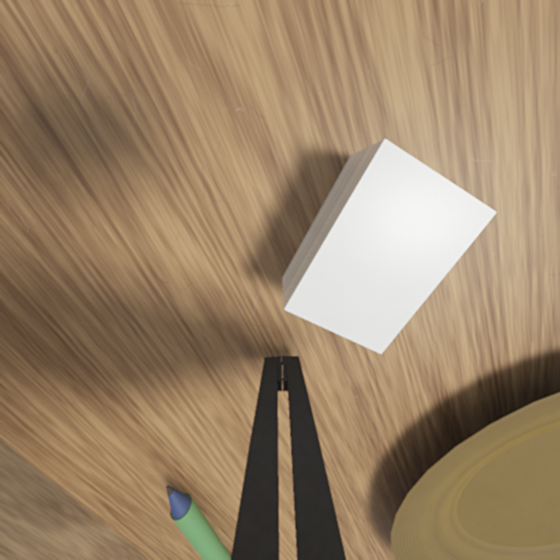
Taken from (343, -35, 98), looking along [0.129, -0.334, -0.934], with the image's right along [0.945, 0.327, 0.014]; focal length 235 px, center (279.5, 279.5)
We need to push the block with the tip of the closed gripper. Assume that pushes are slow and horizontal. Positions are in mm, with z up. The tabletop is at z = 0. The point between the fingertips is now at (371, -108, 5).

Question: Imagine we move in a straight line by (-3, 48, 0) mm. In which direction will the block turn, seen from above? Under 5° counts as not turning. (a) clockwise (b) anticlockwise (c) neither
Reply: a

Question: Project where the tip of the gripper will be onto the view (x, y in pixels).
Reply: (312, 270)

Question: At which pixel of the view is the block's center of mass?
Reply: (365, 252)

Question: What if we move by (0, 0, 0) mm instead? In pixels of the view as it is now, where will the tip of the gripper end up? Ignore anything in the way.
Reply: (281, 361)
